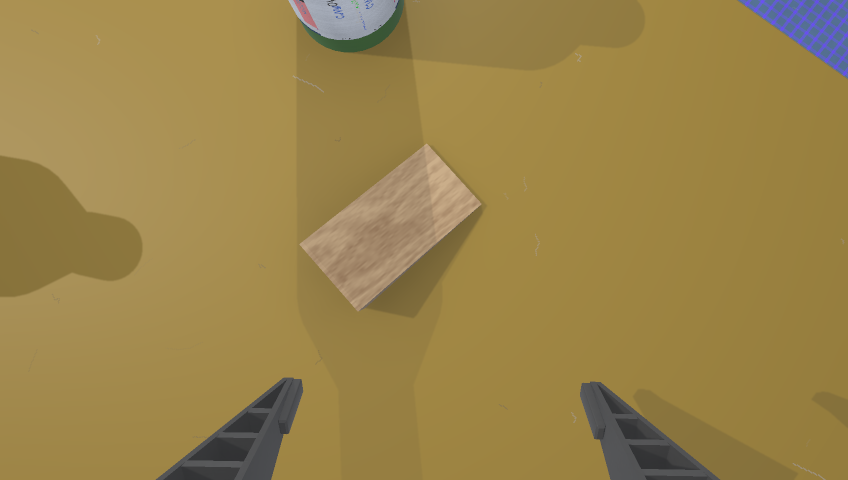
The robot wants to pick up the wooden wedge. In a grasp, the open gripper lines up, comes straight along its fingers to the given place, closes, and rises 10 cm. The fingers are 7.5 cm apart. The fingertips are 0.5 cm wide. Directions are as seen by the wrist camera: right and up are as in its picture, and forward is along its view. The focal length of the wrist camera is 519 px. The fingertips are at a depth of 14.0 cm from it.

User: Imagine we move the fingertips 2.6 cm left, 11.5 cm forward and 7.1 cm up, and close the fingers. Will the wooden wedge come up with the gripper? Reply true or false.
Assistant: false

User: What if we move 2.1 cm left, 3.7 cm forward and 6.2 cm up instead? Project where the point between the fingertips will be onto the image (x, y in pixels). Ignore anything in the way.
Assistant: (374, 175)

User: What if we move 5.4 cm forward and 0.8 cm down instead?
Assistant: (435, 367)

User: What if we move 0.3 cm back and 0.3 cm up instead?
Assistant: (440, 378)

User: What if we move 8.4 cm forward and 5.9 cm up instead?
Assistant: (434, 195)

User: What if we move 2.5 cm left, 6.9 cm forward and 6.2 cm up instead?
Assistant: (373, 184)

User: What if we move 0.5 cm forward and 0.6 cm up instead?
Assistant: (439, 360)
